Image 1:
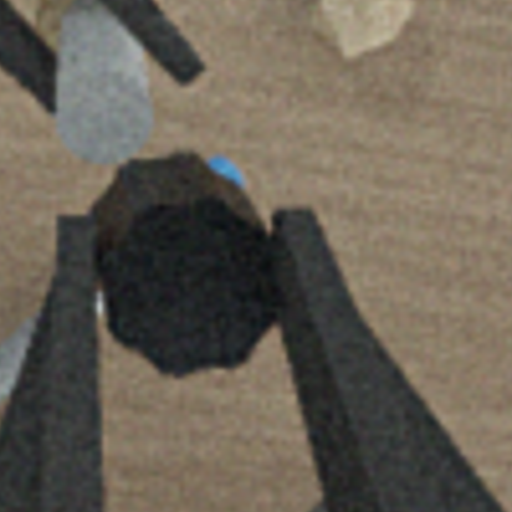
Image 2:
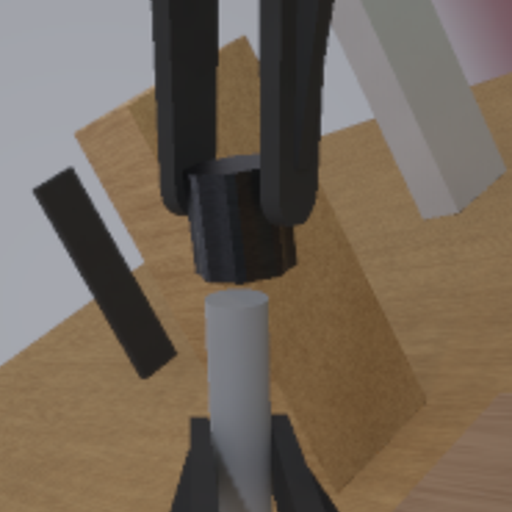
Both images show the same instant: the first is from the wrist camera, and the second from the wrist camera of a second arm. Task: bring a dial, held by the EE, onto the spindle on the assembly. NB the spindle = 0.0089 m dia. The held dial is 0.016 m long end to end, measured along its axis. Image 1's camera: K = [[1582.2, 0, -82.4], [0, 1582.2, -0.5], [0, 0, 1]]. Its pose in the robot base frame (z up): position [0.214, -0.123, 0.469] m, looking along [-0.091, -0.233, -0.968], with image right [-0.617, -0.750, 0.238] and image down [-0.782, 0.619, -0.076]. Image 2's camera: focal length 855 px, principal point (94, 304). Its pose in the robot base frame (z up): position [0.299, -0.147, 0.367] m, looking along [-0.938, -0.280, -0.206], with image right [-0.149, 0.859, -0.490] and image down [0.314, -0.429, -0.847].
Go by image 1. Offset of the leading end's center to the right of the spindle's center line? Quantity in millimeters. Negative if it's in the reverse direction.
4.8
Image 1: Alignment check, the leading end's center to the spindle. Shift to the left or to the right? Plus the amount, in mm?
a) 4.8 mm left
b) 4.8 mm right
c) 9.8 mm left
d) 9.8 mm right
a
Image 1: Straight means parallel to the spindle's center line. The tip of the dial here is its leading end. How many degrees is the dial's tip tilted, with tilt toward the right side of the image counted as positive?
-4°
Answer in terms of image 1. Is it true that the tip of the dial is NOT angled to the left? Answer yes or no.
no
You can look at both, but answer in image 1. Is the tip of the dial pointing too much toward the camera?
No
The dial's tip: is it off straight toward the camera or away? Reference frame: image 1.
Away, by 3°.
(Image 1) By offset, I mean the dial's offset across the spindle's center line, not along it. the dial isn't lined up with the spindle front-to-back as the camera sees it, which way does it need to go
forward, toward the camera
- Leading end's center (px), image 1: (169, 230)
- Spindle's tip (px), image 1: (103, 116)
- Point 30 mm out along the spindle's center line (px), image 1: (109, 226)
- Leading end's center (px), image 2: (246, 269)
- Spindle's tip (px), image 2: (236, 298)
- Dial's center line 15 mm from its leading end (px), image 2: (235, 173)
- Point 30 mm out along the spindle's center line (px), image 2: (229, 80)
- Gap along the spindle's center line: 0.7 mm
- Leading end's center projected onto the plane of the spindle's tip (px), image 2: (246, 274)
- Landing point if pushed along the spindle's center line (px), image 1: (169, 228)
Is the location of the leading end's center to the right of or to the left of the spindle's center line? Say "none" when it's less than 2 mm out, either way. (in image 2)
none
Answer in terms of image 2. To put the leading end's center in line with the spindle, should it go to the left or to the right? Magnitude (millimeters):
Left, 1.5 mm
